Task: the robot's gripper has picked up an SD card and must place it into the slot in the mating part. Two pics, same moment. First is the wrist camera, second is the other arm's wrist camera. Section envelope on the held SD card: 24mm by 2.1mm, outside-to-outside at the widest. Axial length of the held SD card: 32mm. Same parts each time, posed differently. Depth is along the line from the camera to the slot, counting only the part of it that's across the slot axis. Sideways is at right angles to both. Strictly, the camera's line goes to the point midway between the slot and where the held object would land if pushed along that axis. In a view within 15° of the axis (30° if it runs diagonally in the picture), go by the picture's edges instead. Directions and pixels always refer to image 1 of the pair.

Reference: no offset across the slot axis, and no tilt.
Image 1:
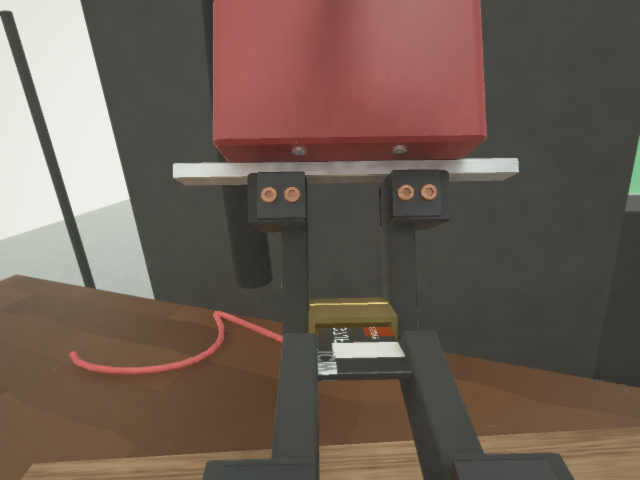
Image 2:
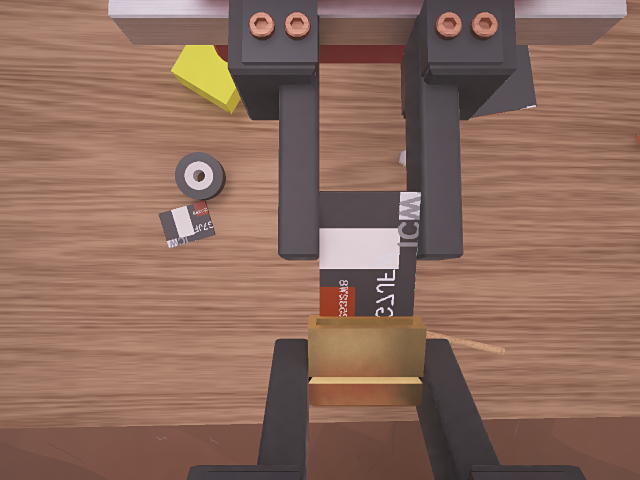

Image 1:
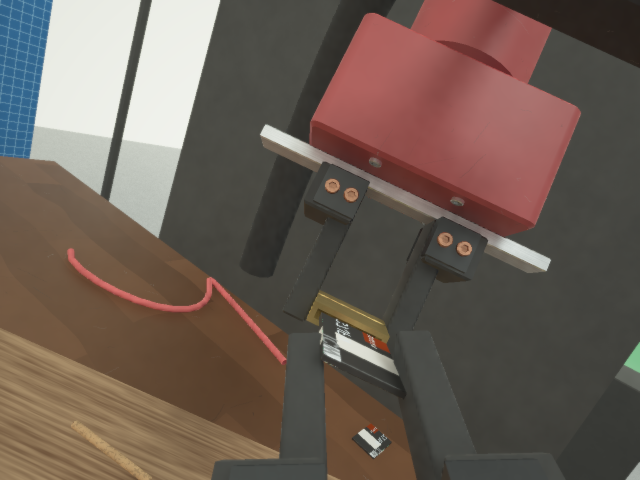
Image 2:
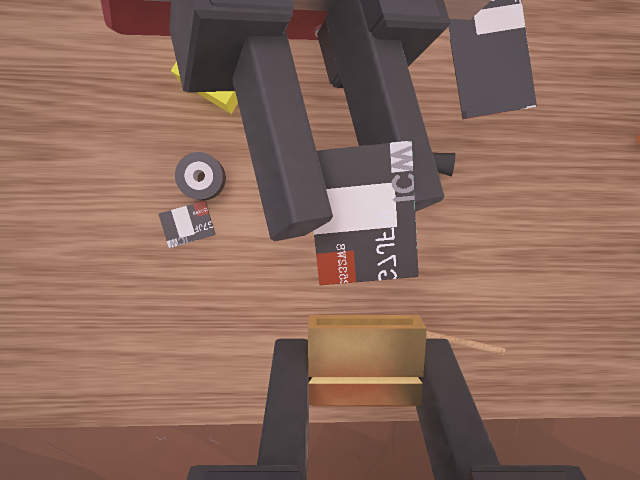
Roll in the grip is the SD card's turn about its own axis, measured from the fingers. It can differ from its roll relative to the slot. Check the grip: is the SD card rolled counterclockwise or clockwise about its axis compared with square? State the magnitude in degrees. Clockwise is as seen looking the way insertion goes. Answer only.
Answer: 28.0 degrees clockwise
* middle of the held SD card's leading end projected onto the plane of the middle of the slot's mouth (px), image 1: [351, 320]
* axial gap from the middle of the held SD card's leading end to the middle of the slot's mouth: 12.6 mm

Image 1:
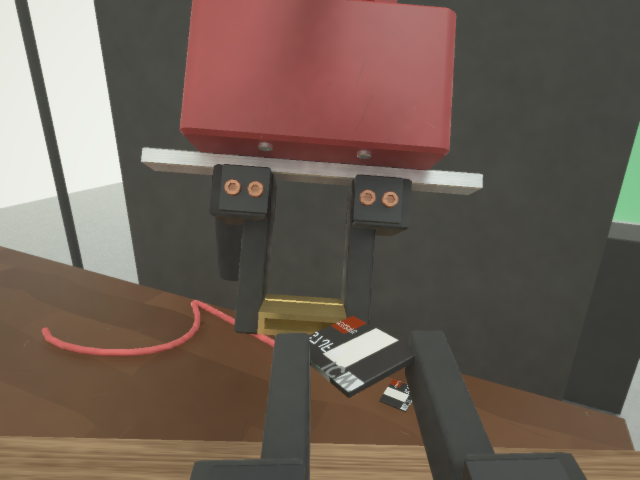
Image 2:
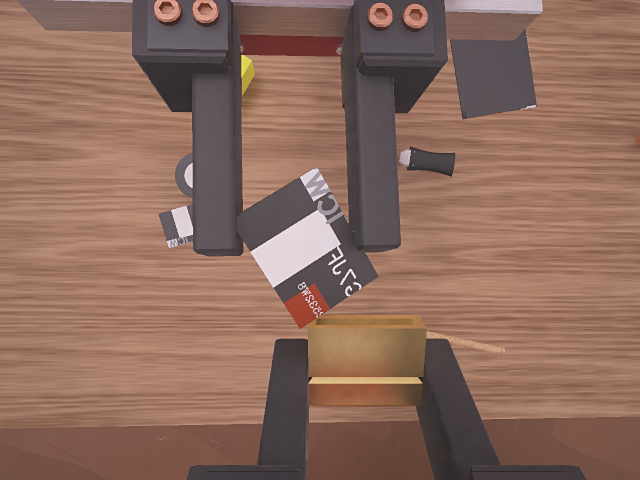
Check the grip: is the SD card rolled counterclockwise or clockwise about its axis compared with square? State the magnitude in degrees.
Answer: 10.1 degrees counterclockwise
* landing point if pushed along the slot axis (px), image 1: [322, 325]
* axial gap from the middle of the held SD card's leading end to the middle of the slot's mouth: 5.9 mm

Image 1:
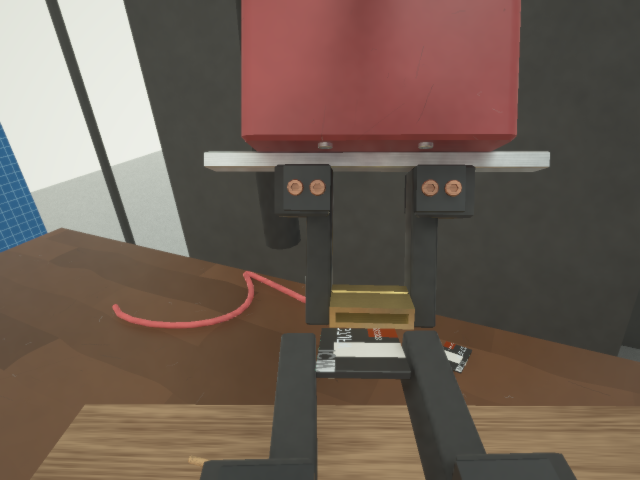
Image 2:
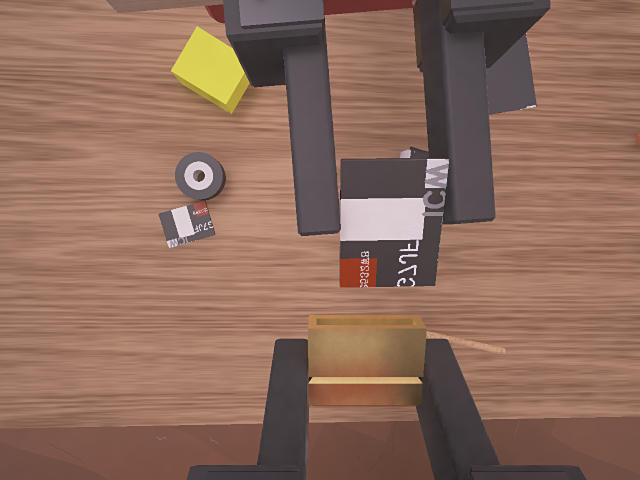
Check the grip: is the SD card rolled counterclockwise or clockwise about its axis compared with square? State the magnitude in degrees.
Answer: 0.3 degrees clockwise
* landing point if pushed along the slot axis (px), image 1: [357, 317]
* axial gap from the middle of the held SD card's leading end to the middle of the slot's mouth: 10.1 mm

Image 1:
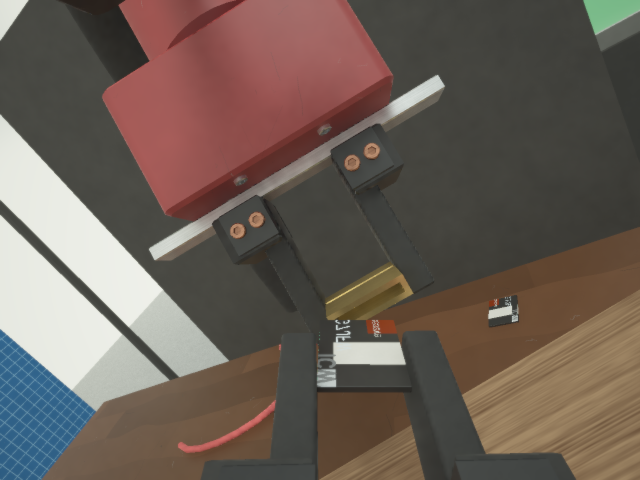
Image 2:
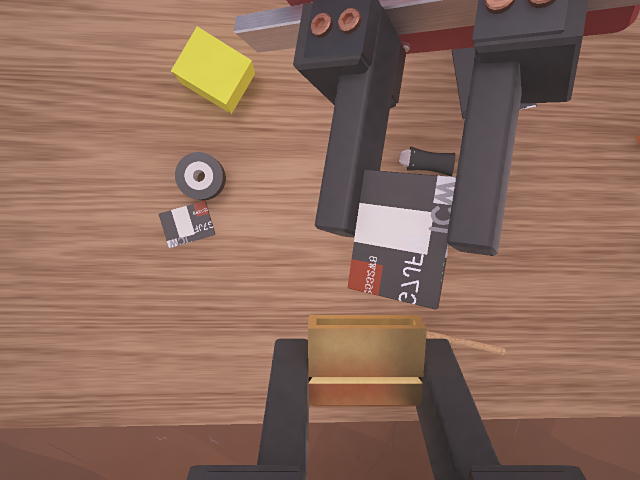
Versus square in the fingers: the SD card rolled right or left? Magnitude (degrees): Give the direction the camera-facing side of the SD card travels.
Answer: 0.2 degrees left
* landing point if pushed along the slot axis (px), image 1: [354, 316]
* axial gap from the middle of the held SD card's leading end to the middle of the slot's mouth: 6.3 mm
